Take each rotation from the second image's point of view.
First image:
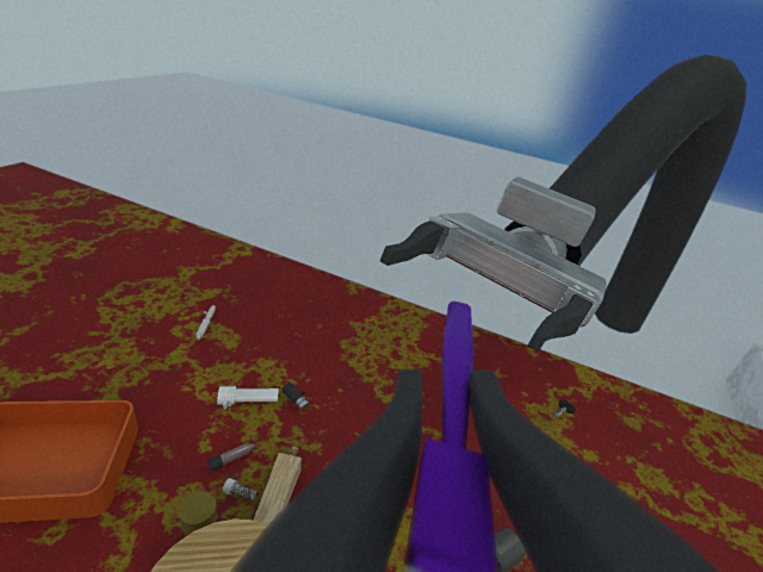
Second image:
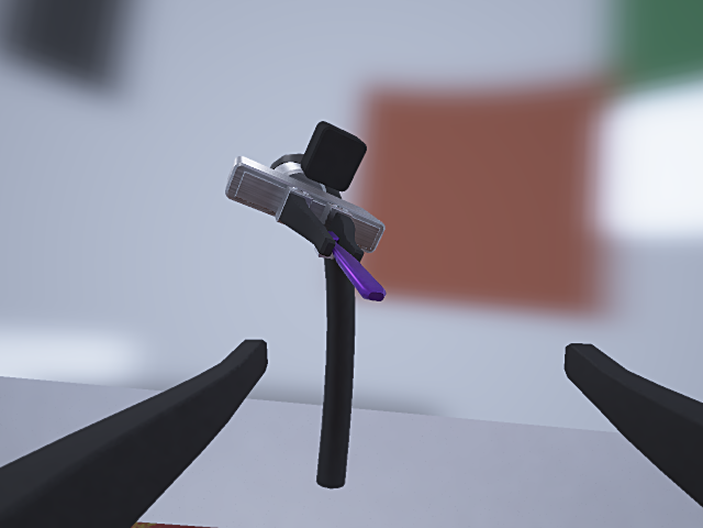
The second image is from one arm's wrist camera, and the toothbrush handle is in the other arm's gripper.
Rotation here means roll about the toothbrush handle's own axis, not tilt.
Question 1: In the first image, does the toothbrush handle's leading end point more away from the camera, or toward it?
Away
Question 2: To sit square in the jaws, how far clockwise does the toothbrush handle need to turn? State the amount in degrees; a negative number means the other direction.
+13
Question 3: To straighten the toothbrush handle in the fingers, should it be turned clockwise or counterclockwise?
Clockwise
